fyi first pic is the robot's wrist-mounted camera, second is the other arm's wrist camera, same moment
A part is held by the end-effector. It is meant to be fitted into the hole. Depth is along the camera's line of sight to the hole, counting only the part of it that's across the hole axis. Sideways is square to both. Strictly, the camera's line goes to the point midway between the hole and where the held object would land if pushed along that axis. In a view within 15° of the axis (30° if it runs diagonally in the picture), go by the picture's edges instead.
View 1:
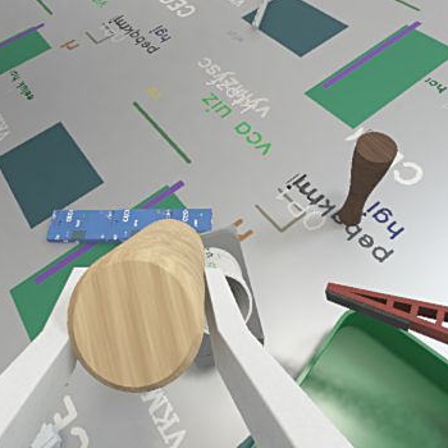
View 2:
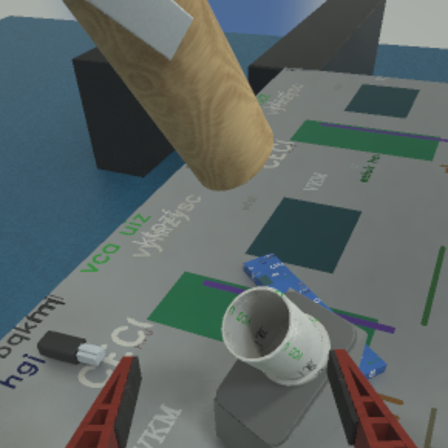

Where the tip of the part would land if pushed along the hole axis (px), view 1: [169, 232]
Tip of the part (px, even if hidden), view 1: [169, 254]
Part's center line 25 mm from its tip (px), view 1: [162, 266]
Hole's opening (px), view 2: [255, 323]
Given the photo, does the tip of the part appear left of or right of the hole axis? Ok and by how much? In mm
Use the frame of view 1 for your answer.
17.7 mm left
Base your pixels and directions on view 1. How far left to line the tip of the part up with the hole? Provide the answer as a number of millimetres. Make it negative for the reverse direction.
-17.7
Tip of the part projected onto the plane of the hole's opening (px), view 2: [284, 221]
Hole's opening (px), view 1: [220, 304]
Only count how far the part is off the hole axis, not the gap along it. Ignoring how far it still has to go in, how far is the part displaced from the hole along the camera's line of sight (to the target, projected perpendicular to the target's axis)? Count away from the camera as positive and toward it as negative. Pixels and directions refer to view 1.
-41.1 mm
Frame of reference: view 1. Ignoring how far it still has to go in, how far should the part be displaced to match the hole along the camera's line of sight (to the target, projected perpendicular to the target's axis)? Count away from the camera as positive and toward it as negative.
+41.1 mm
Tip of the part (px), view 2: [236, 158]
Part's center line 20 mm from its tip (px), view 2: [207, 112]
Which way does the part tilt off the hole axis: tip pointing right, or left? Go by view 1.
Right
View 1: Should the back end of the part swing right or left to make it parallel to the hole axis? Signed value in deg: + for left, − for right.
-4
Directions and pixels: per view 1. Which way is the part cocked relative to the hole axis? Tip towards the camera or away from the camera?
Away
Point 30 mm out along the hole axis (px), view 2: [221, 299]
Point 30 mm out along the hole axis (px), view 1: [229, 330]
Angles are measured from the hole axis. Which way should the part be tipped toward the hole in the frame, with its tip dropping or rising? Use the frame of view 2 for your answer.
rising
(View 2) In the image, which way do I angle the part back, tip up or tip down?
Tip up
